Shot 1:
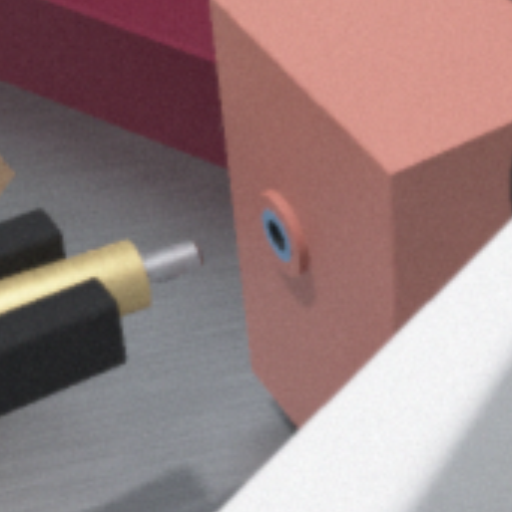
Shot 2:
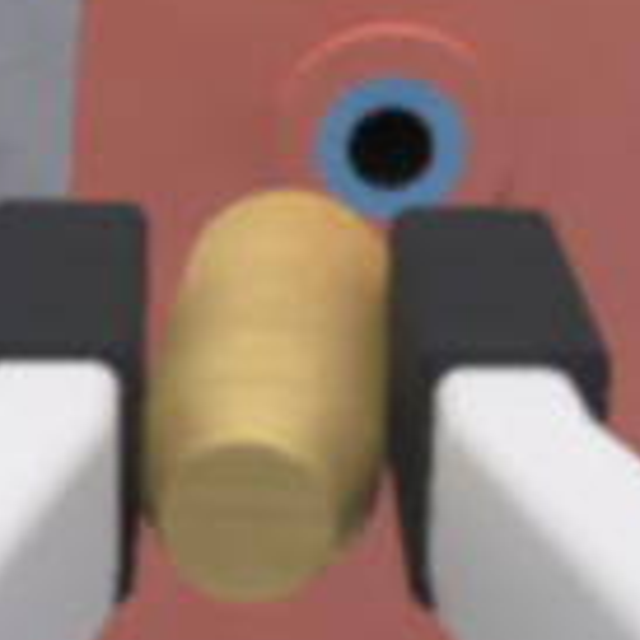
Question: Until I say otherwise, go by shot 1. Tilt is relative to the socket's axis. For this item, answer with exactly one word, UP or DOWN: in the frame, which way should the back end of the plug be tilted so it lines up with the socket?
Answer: DOWN
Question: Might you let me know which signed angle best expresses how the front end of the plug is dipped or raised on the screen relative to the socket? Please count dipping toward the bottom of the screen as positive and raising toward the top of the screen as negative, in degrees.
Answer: +5°
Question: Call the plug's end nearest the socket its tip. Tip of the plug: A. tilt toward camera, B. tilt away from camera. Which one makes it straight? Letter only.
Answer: B
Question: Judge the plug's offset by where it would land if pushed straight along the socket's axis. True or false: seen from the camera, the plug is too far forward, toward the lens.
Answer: False
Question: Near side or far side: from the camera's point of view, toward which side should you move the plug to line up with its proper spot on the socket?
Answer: Near side
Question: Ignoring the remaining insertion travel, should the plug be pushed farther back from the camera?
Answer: No.
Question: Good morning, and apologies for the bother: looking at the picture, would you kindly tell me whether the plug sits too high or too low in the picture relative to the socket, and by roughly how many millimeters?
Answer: Too high, by 2.6 mm
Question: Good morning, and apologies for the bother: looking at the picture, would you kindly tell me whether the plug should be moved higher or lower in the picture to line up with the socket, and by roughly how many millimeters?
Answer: Lower, by 2.6 mm
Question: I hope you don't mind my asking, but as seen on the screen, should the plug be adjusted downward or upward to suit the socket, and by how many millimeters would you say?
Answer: Downward, 2.6 mm
